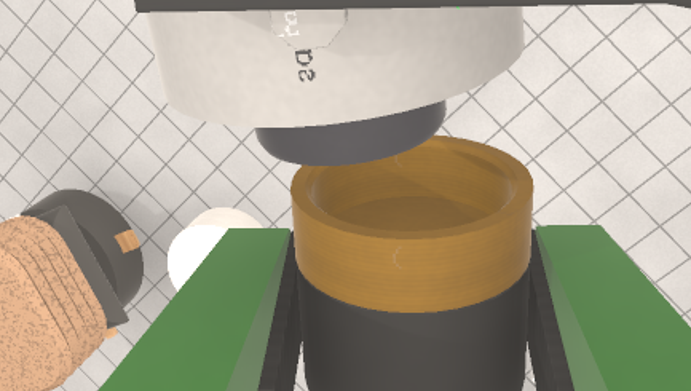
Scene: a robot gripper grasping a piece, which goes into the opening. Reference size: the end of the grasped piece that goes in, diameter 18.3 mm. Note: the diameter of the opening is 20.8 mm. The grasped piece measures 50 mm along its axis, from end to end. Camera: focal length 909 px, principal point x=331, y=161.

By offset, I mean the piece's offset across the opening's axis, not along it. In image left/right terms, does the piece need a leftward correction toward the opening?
No
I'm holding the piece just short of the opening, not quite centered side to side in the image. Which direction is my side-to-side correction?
Rightward.
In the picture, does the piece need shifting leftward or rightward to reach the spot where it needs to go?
It needs shifting rightward.
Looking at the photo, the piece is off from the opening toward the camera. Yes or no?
Yes
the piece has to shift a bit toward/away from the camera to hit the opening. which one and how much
away, 5 mm
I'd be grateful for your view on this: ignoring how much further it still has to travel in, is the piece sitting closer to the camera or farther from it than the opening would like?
closer
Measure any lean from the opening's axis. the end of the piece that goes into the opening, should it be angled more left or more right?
left
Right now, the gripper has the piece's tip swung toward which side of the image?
Right
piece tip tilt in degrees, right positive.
5
